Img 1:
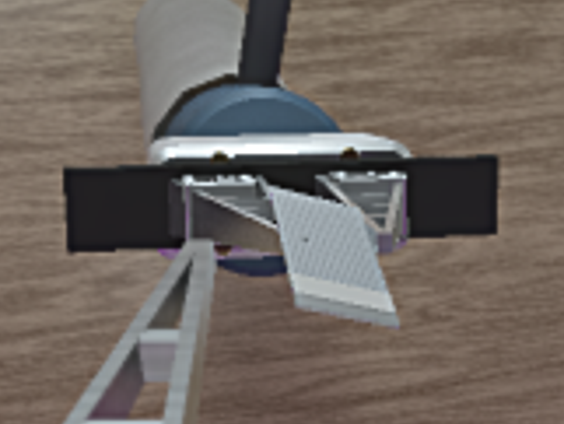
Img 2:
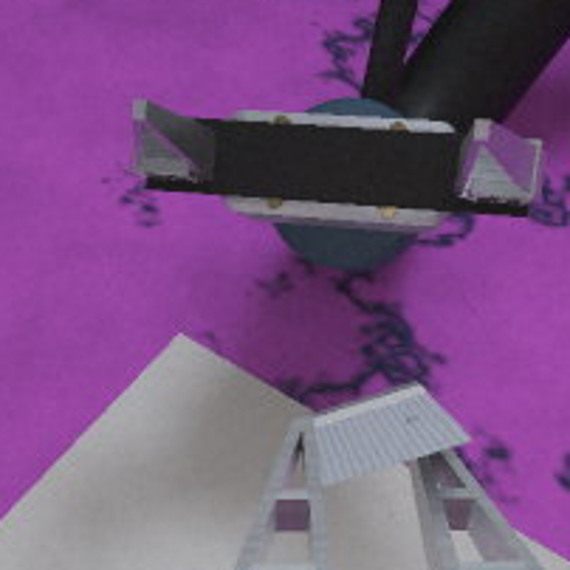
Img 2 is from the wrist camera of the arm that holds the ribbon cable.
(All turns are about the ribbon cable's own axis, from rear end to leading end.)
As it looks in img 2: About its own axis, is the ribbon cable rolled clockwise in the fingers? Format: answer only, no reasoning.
No
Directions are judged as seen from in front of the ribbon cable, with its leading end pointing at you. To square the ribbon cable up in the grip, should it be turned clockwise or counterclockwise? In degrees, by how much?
Counterclockwise, 18°
